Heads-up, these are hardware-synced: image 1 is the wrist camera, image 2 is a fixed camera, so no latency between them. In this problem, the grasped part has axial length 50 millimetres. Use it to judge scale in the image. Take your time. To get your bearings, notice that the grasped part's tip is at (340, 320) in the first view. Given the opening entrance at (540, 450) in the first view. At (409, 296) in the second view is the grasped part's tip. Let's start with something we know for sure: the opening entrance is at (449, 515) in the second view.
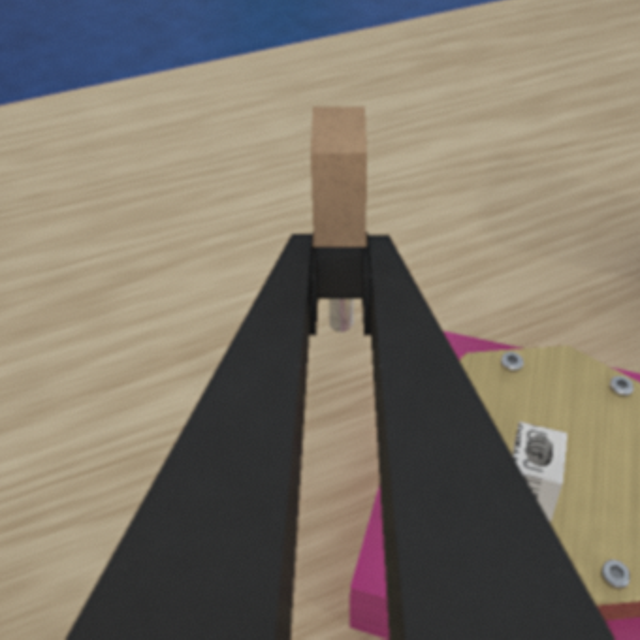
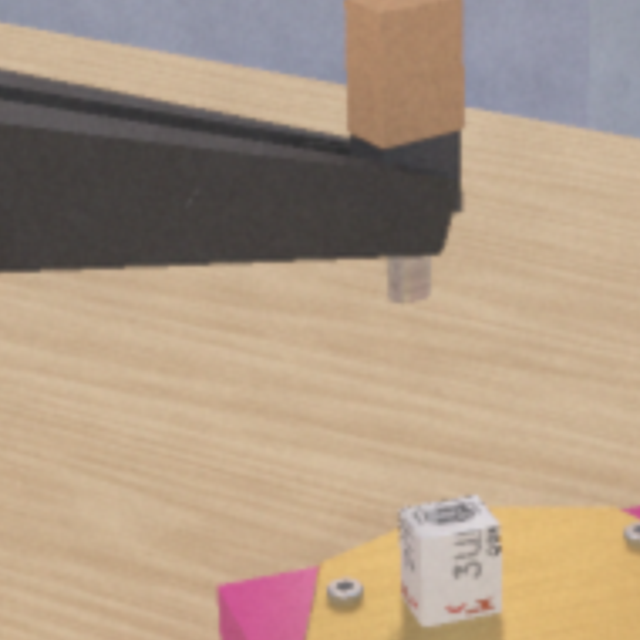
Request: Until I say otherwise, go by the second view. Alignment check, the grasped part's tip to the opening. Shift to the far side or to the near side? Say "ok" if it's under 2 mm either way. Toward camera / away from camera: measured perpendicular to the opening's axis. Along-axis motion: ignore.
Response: Near side
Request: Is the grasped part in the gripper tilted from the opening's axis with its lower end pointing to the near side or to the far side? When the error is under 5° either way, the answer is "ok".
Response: ok
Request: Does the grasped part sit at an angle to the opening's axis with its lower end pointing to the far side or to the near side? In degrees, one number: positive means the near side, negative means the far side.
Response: 1
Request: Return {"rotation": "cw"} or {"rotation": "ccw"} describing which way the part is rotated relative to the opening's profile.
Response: {"rotation": "ccw"}
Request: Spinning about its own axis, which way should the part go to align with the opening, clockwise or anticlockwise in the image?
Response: It should go clockwise.
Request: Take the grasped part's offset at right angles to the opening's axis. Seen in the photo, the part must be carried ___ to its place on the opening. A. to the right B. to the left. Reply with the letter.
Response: A
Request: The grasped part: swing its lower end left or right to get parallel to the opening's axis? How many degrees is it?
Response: 0°
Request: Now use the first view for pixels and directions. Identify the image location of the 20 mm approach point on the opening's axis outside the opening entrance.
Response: (555, 389)
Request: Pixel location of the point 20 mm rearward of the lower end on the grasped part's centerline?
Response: (340, 251)
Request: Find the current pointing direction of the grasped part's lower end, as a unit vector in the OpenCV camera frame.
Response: [0.02, 0.79, 0.61]
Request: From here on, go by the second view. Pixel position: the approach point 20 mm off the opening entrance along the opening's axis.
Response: (447, 392)
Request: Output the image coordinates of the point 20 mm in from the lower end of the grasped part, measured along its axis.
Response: (407, 179)
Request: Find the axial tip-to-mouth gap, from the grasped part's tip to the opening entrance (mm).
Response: 15.2 mm
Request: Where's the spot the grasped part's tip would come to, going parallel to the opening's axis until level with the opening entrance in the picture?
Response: (411, 381)
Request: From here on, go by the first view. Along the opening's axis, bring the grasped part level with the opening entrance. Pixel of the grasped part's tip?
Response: (340, 365)
